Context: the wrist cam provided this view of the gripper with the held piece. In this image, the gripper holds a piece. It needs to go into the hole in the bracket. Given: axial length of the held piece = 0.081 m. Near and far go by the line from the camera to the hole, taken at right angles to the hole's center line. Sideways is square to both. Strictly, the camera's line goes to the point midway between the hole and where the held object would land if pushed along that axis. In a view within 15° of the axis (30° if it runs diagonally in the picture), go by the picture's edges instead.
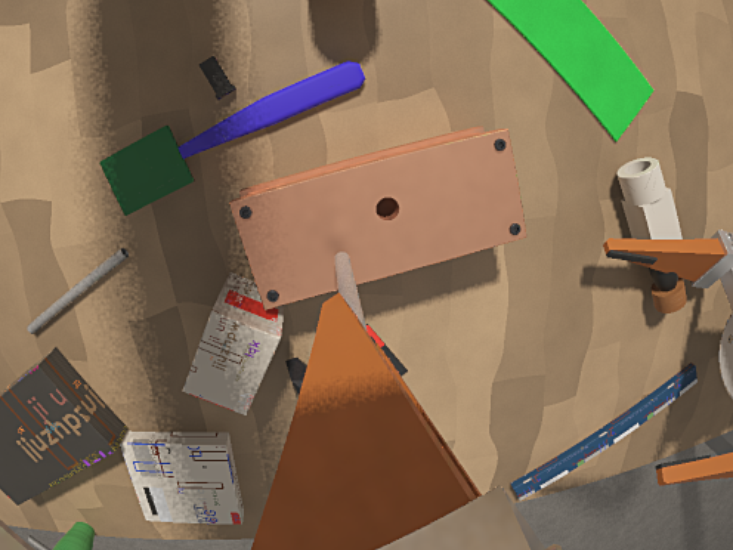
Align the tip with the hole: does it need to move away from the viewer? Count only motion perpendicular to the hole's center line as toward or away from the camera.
no
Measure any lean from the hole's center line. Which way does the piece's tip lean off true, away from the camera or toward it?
Away
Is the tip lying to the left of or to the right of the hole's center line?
left
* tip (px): (341, 259)
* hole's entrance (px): (387, 209)
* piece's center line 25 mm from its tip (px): (345, 278)
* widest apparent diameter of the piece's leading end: 15 px
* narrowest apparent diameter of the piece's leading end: 14 px
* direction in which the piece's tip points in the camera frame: [0.00, -0.27, 0.96]
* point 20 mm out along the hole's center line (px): (396, 219)
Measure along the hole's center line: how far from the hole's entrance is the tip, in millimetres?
Can't tell exactly when looking along the axis: probably 0 to 11 mm. A look from the side would help.
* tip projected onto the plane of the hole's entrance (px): (340, 254)
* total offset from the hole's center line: 26.5 mm
